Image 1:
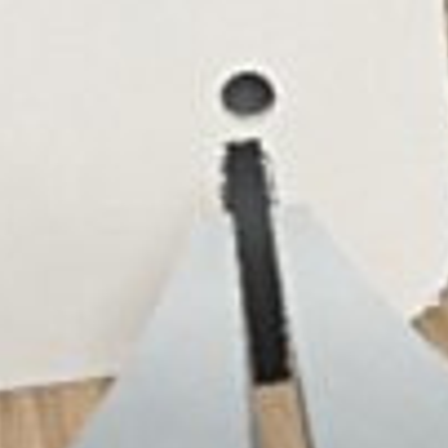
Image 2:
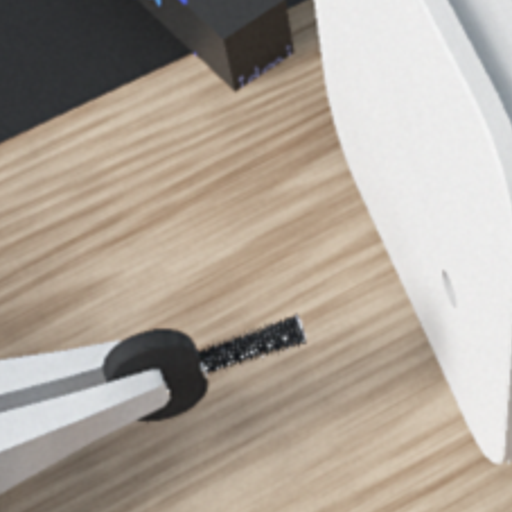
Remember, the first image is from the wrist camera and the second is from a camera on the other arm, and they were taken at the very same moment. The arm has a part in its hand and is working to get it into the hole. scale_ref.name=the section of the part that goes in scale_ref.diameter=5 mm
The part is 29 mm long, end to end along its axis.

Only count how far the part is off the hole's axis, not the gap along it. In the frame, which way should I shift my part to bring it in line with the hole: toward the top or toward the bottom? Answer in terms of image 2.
bottom
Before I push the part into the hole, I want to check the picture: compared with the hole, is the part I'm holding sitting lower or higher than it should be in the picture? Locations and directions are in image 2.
higher
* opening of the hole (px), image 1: (247, 98)
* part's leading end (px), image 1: (245, 166)
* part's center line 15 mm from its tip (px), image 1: (253, 227)
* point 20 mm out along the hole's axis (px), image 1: (259, 161)
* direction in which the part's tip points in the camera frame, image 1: [-0.02, -0.20, 0.98]
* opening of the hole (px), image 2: (449, 288)
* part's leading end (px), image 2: (302, 328)
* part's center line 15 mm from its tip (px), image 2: (204, 361)
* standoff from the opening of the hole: 22.8 mm
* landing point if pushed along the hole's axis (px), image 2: (445, 278)
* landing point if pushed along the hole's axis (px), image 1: (234, 93)
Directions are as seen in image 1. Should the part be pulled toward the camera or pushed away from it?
pushed
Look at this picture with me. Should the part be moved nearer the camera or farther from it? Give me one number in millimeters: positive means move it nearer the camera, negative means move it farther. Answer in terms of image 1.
-0.7 mm
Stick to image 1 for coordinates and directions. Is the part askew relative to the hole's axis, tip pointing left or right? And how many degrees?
0 degrees
